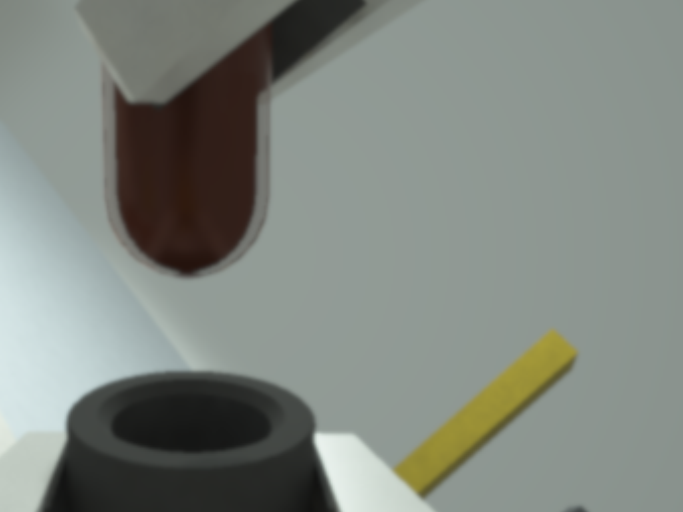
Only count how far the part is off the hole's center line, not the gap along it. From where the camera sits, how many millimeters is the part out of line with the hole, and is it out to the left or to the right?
1 mm, to the left

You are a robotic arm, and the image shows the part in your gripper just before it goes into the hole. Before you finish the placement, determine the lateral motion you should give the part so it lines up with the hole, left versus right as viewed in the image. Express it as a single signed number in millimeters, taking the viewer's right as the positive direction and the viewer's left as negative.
+1 mm

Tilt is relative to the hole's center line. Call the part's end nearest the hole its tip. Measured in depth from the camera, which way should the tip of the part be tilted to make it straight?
Away from the camera

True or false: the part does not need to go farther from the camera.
False

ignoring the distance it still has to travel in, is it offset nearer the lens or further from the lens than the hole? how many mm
nearer the lens, 2 mm
